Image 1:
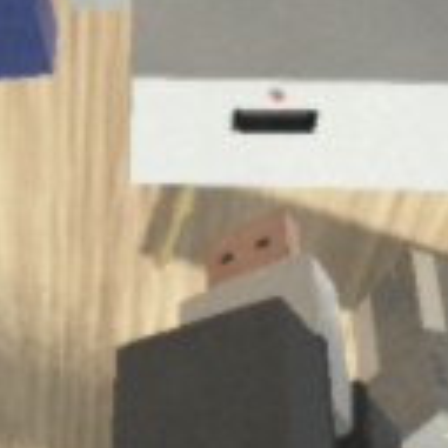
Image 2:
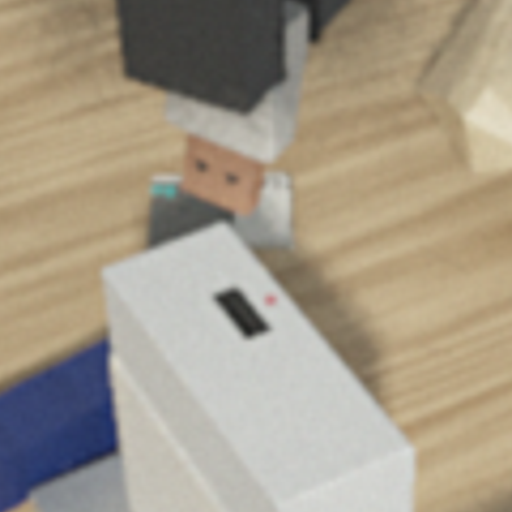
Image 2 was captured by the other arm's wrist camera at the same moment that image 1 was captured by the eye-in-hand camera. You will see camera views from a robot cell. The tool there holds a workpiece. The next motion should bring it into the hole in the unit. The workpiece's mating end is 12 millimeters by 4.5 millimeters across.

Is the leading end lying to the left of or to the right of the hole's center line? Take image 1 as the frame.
Left
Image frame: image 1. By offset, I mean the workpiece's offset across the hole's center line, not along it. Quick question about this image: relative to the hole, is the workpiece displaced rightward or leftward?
It's displaced leftward.
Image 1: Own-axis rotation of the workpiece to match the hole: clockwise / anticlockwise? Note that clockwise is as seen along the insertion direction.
Clockwise
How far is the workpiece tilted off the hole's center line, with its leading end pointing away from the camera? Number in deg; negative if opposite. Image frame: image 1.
9.9
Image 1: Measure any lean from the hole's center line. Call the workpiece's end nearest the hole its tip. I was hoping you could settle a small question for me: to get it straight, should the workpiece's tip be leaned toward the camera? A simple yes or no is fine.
Yes
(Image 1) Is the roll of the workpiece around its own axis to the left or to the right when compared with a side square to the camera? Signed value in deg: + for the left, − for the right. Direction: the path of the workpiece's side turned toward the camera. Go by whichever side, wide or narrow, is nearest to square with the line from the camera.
24.2
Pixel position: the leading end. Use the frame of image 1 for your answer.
[250, 233]
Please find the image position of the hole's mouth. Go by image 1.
[274, 121]
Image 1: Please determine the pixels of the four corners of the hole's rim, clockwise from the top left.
[232, 108], [320, 109], [315, 134], [229, 132]
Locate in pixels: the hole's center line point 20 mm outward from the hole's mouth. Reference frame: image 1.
[281, 226]
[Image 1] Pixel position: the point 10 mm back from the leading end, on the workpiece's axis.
[254, 284]
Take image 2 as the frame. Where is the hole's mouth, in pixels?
[241, 312]
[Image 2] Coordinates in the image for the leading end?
[220, 196]
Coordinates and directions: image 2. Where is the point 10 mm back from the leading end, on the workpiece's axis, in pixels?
[227, 142]
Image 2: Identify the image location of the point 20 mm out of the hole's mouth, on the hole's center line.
[235, 217]
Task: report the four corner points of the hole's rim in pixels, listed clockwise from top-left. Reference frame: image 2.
[209, 295], [237, 284], [274, 330], [245, 341]
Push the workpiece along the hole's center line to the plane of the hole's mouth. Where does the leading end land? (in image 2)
[228, 297]
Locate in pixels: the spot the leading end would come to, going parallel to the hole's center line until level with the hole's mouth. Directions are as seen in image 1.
[245, 122]
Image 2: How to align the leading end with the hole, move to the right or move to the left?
Right
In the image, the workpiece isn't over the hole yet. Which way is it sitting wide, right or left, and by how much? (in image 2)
Left, 2.0 mm
